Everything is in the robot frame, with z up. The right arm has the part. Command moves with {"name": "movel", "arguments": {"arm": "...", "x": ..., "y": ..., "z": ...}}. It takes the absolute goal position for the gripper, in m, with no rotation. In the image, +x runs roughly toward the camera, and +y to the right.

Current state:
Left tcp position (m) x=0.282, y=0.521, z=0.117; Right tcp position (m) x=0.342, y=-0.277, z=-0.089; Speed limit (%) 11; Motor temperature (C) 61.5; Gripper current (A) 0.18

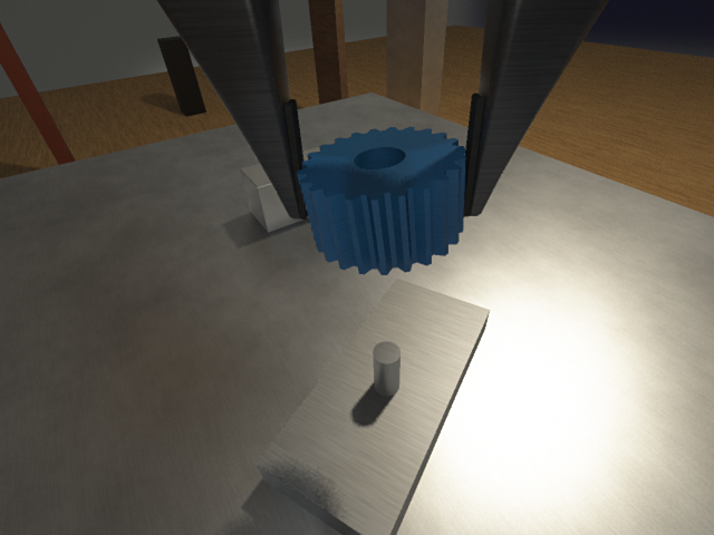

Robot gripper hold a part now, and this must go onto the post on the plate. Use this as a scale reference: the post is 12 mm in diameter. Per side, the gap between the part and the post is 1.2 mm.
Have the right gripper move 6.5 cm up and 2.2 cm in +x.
{"name": "movel", "arguments": {"arm": "right", "x": 0.364, "y": -0.277, "z": -0.024}}
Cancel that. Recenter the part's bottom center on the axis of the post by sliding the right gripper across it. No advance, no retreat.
{"name": "movel", "arguments": {"arm": "right", "x": 0.339, "y": -0.277, "z": -0.089}}
